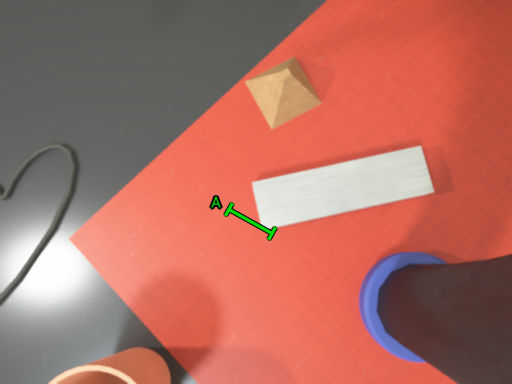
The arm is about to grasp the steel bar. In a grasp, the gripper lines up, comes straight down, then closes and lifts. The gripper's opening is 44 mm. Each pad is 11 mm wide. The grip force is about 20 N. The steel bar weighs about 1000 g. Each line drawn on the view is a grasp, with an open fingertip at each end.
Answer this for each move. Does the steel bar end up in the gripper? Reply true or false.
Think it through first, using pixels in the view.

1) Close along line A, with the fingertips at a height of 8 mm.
Open fingertips: (228, 209) and (272, 233)
Way in: clear.
The fingers overlap it by 12 mm from their tips.
They only catch its edge, so the first finger pushes it aside.
Answer: false
